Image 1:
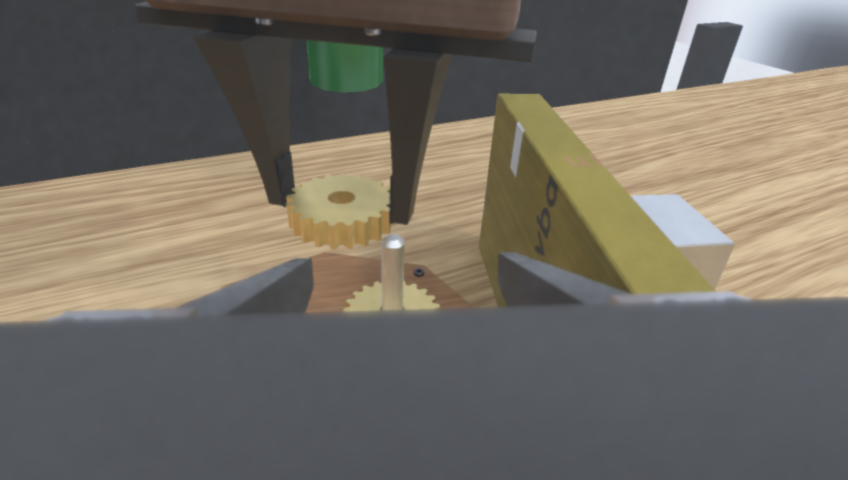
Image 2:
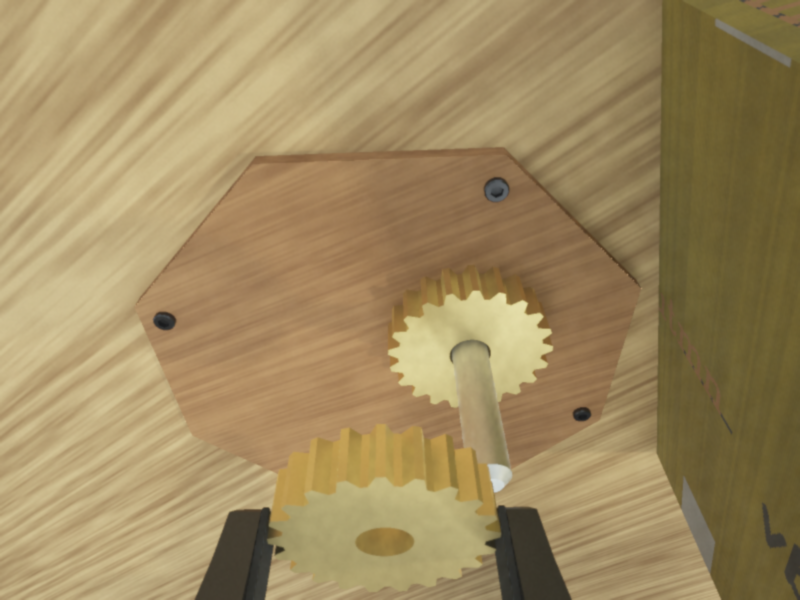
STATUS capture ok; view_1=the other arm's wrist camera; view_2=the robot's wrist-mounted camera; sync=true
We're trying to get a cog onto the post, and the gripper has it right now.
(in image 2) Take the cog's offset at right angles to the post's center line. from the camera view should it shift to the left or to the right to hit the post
to the right
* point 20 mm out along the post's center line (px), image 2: (508, 589)
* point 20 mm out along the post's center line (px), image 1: (393, 191)
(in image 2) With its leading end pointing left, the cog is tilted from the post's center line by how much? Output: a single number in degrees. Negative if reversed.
0
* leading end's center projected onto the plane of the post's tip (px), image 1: (342, 225)
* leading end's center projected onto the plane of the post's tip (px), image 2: (385, 479)
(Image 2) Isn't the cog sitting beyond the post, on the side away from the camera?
No
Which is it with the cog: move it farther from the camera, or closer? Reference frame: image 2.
Move it farther from the camera, 5 mm.
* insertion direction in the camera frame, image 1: [-0.04, 0.84, 0.55]
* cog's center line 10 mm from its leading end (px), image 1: (341, 197)
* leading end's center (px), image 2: (384, 490)
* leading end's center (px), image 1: (342, 220)
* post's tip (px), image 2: (491, 486)
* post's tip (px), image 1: (393, 237)
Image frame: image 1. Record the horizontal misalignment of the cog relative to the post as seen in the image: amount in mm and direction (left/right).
20 mm left
